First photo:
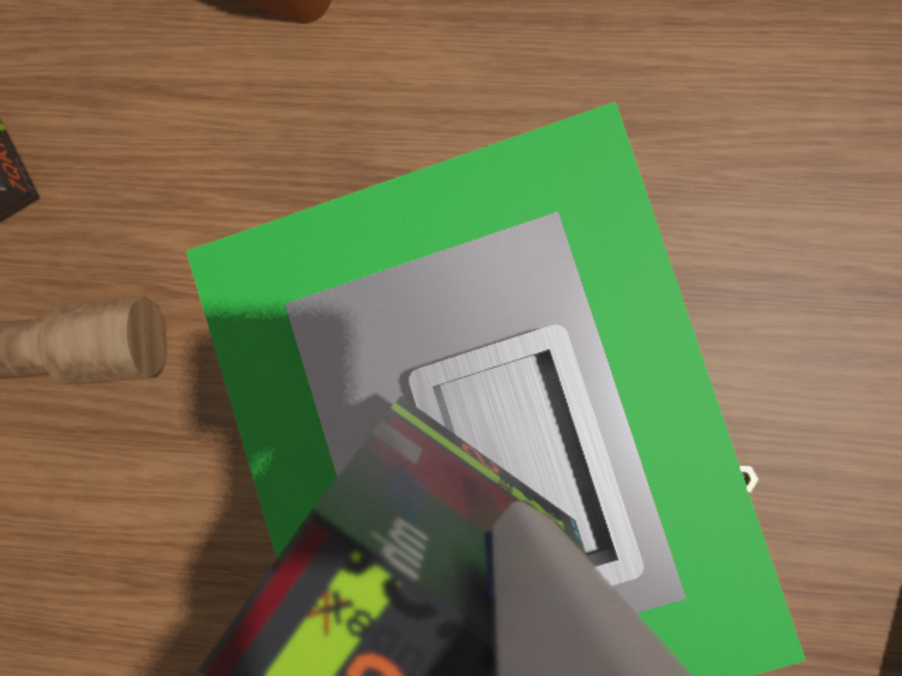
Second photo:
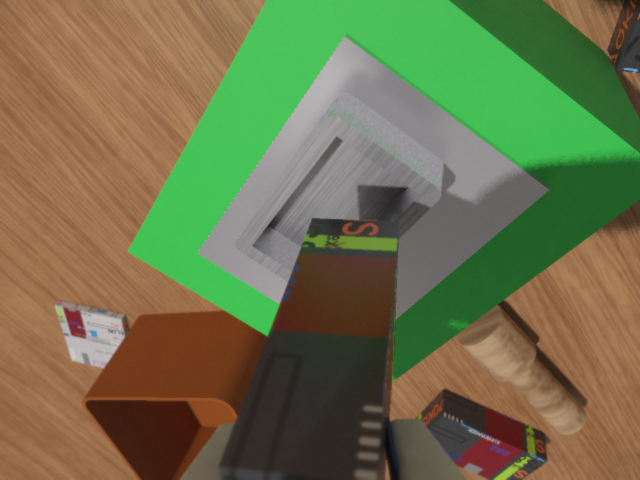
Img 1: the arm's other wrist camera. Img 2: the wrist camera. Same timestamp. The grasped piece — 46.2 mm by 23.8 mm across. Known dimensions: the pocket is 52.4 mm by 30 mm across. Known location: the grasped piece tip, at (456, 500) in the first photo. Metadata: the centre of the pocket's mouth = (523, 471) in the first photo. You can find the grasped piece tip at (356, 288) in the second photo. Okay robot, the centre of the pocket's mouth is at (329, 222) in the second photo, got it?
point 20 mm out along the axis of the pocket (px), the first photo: (520, 483)
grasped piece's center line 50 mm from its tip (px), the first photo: (440, 592)
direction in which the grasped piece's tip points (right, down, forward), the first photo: [0.05, -0.09, 1.00]
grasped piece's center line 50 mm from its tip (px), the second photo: (331, 417)
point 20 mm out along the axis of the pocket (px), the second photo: (315, 261)
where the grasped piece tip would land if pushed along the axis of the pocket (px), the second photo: (366, 247)
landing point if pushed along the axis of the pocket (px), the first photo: (466, 487)

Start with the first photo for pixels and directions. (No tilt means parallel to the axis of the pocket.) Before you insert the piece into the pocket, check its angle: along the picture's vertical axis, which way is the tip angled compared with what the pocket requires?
Up

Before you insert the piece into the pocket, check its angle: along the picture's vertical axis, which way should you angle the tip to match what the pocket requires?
Down

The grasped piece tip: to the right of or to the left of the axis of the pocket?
left

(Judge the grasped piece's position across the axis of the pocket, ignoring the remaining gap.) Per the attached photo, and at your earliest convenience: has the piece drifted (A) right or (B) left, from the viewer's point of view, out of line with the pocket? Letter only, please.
B

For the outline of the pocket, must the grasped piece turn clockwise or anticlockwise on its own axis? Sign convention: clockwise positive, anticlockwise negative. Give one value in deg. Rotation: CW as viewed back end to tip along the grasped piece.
36

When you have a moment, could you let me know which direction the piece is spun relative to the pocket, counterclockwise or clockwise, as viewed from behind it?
Counterclockwise

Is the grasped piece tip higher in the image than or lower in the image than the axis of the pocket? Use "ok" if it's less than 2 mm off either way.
lower

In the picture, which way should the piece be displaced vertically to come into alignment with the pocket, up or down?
Up

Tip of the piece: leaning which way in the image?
Left

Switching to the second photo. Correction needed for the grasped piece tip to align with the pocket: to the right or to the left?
left

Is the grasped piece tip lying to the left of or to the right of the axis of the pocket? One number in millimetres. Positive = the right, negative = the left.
13.4
